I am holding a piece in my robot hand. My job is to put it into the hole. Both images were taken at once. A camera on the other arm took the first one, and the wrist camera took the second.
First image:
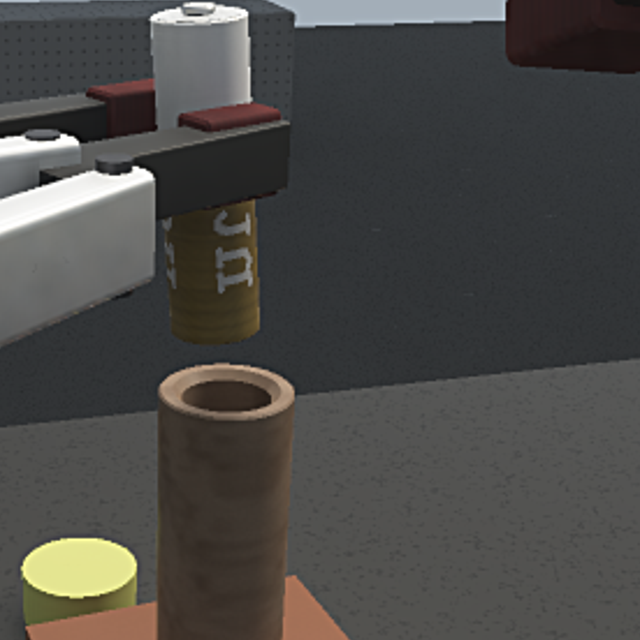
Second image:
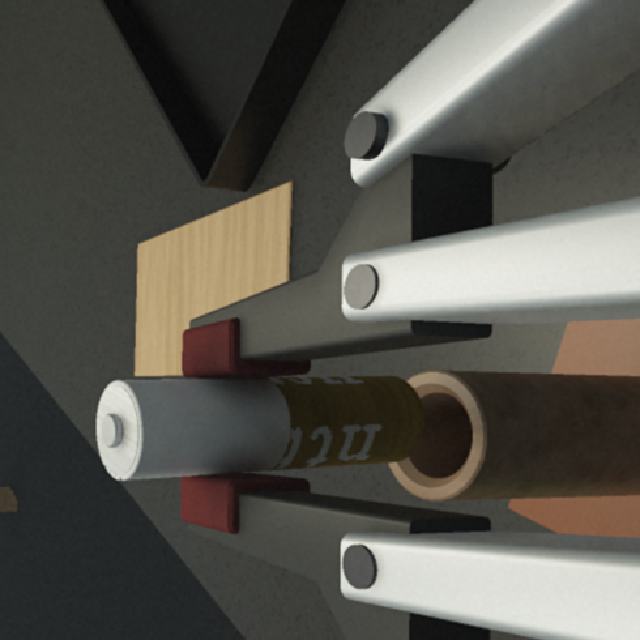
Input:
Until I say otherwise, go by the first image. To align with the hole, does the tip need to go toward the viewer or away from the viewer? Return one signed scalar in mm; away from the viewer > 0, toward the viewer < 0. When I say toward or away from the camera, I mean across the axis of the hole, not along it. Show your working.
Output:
The first image: tip at (215, 329), hole at (226, 389)
The second image: tip at (390, 419), hole at (429, 435)
Let g be the gap along the axis, d the offset away from the first image's camera, and s the offset to the right in the first image
s ≈ -2.2 mm
In the first image it looks 9.6 mm out along the axis: 0.92 g + 0.4 d = 9.6
In the second image it looks -2.6 mm across the axis (down is positive): 0.74 d - 0.67 s = -2.6
Solving: g = 12.8 mm, d = -5.5 mm
Answer: +5.5

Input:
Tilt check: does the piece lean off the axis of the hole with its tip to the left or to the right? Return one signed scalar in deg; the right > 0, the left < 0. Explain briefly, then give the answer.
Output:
Tip at (215, 329)
50 mm back along its center line: (198, 13)
If it were straight, that would be at (223, 12)
The difference has a component of 25.1 px to the left
At about 6.84 px/mm, that's 25.1 / 6.84 = 3.7 mm
Its rear end leans asin(3.7 / 50) = 4° that way, so its tip points to the right
Answer: +4

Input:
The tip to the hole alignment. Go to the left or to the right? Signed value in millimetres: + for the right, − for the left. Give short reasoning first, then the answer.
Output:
Tip at (215, 329), hole at (226, 389)
Gap along the axis ≈ 12.9 mm
Pushed straight in, it lands at (213, 402)
Its miss has a component of 13.1 px to the left
Scale that way ≈ 6.03 px/mm
Offset = 13.1 / 6.03 = 2.2 mm
Answer: +2.2

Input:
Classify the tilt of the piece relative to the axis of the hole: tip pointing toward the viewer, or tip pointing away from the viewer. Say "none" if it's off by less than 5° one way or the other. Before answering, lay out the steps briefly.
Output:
Tip at (215, 329)
50 mm back along its center line: (198, 13)
If it were straight, that would be at (223, 12)
The difference has a component of 0.6 px toward the viewer
At about 1.06 px/mm, that's 0.6 / 1.06 = 0.6 mm
Its rear end leans asin(0.6 / 50) = 1° that way, so its tip points away from the viewer
Answer: none
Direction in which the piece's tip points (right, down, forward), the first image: [0.05, 0.91, 0.40]
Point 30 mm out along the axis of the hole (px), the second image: (280, 435)
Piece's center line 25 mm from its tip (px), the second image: (262, 424)
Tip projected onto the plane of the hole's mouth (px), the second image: (454, 419)
